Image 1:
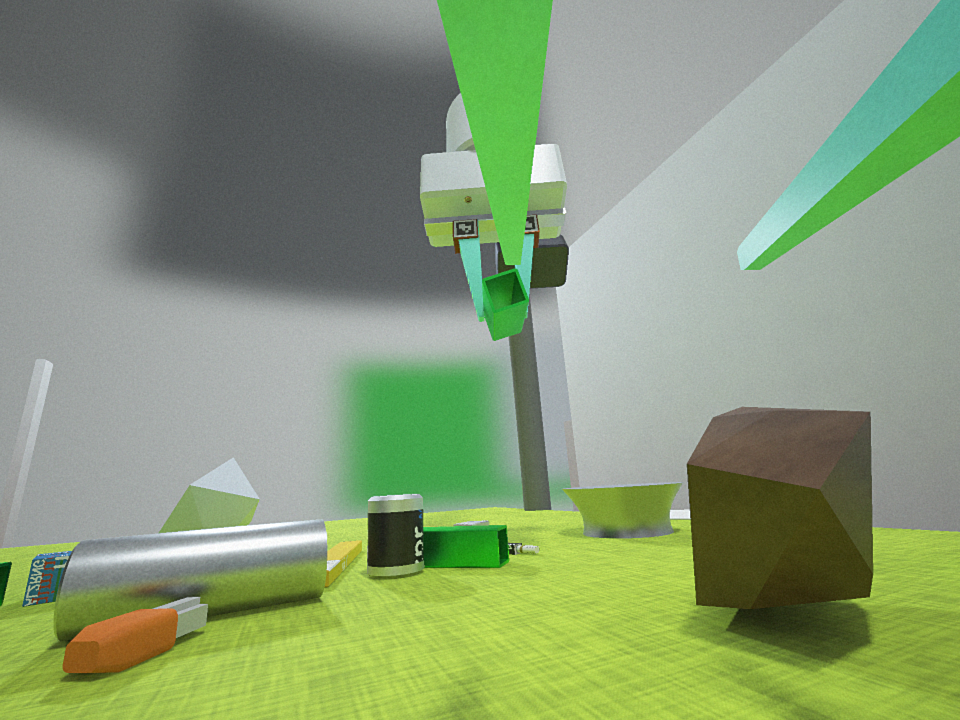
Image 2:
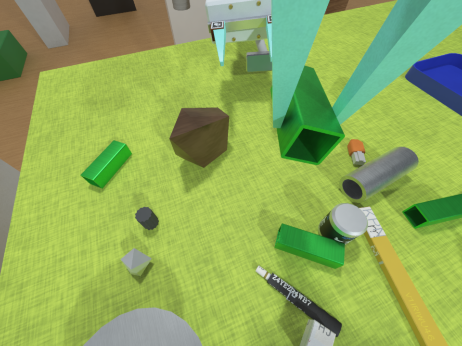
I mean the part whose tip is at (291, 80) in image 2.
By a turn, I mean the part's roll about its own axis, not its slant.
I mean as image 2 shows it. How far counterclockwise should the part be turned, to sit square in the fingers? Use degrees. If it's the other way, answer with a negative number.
15
